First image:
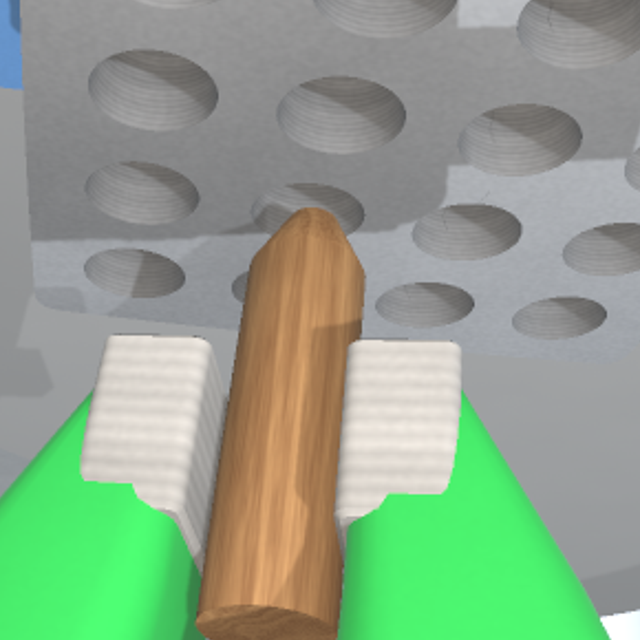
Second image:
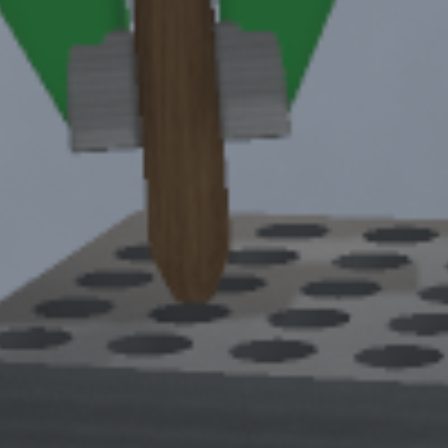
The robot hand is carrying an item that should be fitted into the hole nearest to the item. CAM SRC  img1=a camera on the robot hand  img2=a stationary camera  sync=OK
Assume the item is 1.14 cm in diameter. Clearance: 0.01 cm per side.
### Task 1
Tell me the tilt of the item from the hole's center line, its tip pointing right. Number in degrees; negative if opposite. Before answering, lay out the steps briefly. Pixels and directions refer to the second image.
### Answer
Tip at [194, 301]
30 mm back along its center line: [178, 82]
If it were straight, that would be at [187, 85]
The difference has a component of 9.0 px left
At about 7.23 px/mm, that's 9.0 / 7.23 = 1.2 mm
Its tail end leans asin(1.2 / 30) = 2° that way, so its tip points right
=> 2
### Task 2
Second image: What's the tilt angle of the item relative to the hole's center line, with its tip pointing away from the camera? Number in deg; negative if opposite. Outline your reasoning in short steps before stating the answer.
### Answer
If it were straight, the item would be seen about 76° from end-on
It's seen about 87° from end-on
Its tail end leans 87 - 76 = 11° away from the camera, so its tip points toward the camera
=> -11
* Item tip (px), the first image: [313, 223]
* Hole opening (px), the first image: [307, 214]
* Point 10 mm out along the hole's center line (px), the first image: [304, 301]
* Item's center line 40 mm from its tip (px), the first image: [270, 594]
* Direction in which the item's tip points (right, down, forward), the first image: [0.04, -0.73, 0.68]
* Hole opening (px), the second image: [189, 313]
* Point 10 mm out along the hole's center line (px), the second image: [187, 241]
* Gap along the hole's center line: 1.5 mm
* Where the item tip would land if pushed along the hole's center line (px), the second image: [194, 312]
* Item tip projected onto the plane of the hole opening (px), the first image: [314, 211]
